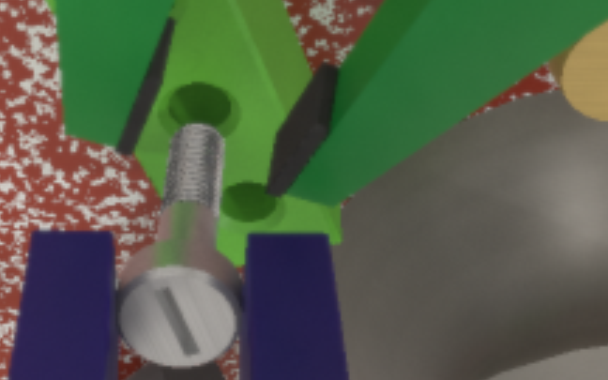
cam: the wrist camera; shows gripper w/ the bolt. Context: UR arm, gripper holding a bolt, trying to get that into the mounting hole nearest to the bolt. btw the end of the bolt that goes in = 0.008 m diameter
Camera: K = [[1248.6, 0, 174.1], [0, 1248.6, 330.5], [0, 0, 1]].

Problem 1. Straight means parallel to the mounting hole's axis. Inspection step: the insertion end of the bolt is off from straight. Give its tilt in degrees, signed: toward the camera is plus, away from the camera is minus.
-13.3°

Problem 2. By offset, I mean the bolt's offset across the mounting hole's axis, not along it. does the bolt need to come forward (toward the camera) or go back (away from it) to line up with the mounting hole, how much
forward, 4.0 mm

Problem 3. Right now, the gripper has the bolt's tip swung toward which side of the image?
Right

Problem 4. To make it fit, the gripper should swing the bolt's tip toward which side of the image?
Left

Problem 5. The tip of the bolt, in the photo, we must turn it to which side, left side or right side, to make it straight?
left
